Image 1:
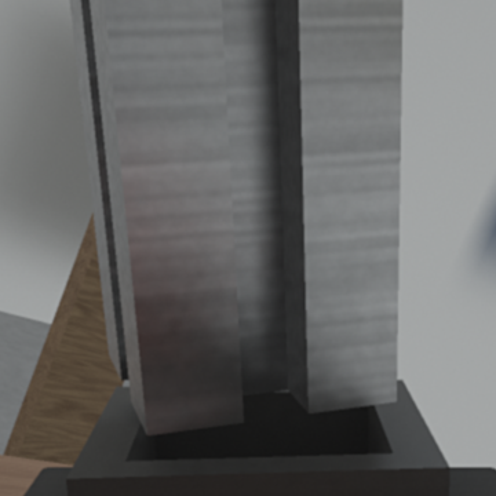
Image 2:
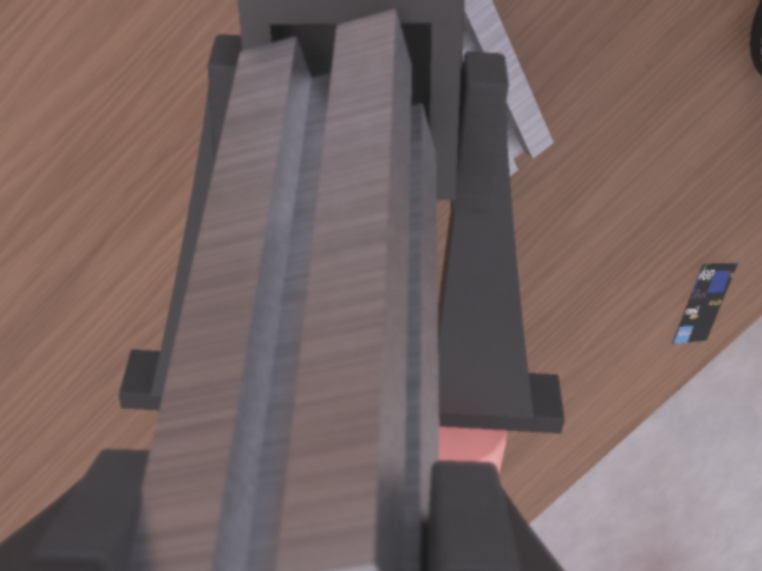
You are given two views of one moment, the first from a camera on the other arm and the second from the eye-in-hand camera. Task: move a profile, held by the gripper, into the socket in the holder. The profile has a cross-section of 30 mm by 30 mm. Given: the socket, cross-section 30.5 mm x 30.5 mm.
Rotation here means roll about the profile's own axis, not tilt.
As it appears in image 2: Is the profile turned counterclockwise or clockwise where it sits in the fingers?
Counterclockwise
